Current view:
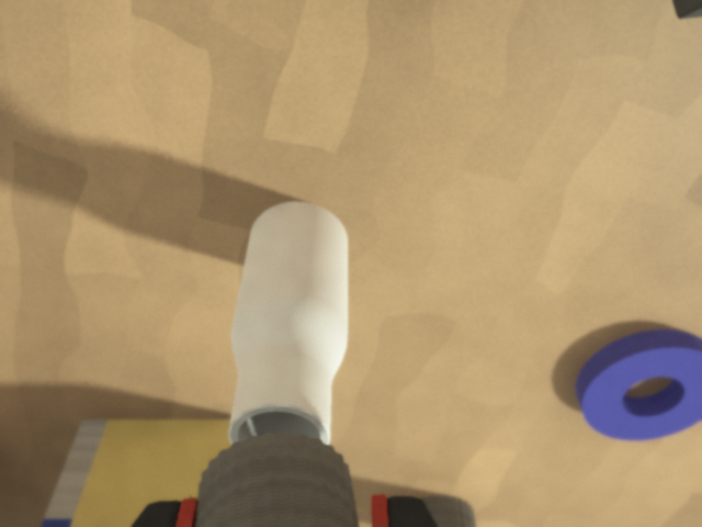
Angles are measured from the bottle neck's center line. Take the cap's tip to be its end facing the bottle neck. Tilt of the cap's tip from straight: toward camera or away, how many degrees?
Away, 7°
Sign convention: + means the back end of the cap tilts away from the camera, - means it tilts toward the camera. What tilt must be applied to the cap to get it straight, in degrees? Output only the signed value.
+7
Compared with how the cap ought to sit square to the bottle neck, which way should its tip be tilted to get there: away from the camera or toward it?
Toward it
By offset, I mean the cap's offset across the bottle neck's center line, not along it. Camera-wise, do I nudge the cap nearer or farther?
nearer
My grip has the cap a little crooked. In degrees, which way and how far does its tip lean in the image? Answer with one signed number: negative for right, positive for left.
7°
